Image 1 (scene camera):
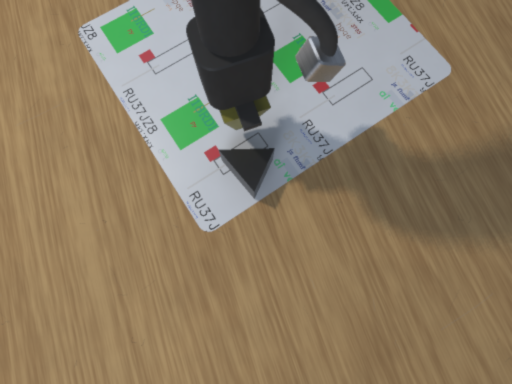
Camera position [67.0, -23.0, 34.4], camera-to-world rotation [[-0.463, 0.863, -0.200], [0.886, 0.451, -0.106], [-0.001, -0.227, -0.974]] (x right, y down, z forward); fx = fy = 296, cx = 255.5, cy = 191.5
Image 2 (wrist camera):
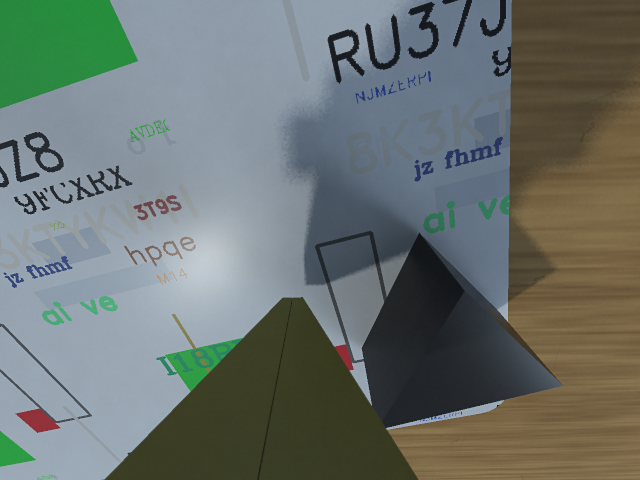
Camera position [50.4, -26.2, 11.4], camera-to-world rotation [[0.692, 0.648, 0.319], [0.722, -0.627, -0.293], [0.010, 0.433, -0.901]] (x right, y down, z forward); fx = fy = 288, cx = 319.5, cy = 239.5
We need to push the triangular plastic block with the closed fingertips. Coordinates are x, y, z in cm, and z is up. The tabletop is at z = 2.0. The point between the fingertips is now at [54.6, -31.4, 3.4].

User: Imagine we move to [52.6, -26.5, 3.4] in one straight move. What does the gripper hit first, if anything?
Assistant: Nothing

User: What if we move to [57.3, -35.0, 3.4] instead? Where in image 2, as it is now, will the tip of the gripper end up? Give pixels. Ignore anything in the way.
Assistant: [280, 396]

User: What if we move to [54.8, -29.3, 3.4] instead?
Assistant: [342, 280]
